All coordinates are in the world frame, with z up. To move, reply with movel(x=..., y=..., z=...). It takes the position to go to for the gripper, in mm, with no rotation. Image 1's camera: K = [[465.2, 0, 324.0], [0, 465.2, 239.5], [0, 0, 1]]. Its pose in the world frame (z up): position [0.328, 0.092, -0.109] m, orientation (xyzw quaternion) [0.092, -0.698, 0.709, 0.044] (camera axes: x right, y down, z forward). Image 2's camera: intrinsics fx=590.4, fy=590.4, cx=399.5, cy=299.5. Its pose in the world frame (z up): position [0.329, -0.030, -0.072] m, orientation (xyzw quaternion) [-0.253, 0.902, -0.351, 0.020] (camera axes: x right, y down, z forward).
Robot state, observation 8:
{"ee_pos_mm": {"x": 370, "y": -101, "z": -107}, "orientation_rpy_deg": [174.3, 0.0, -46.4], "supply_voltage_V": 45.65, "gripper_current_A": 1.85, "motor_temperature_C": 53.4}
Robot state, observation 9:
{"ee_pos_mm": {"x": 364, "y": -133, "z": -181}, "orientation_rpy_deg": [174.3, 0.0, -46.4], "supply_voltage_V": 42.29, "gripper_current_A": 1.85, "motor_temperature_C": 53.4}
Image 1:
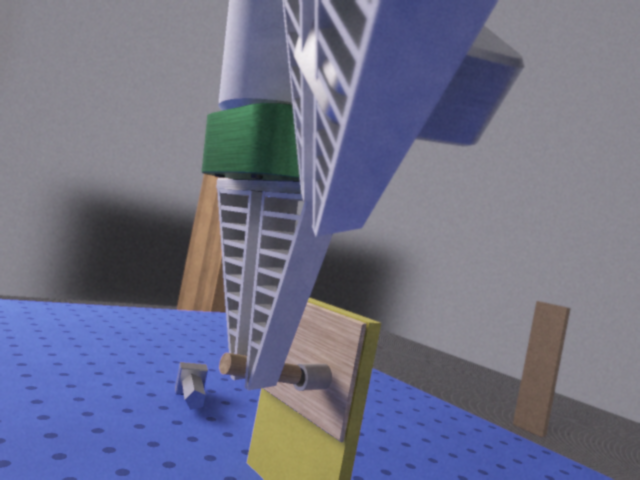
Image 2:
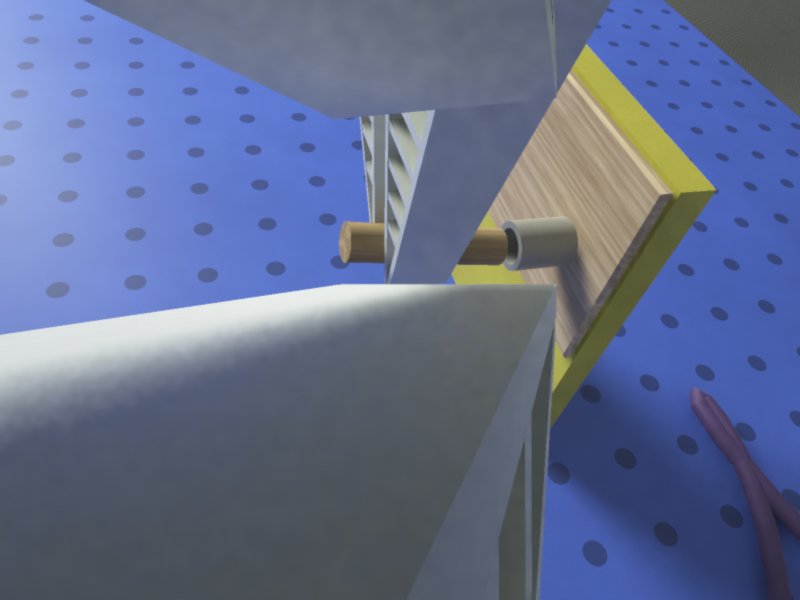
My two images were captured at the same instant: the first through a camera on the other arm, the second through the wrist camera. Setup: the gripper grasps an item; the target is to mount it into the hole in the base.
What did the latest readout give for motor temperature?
53.4 C

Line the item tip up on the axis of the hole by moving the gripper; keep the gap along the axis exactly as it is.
movel(x=365, y=-134, z=-183)
